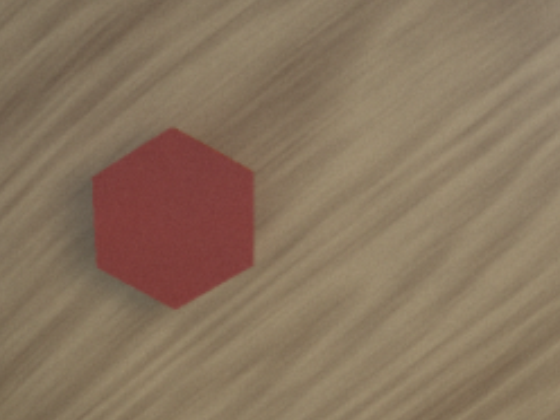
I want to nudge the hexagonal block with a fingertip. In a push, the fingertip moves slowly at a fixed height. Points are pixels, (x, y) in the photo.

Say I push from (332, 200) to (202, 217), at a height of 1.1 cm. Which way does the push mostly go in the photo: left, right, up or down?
left

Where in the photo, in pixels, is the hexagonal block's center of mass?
(174, 218)

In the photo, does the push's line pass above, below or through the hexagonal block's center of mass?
Through it

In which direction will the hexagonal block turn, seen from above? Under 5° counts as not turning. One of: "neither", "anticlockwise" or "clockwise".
neither
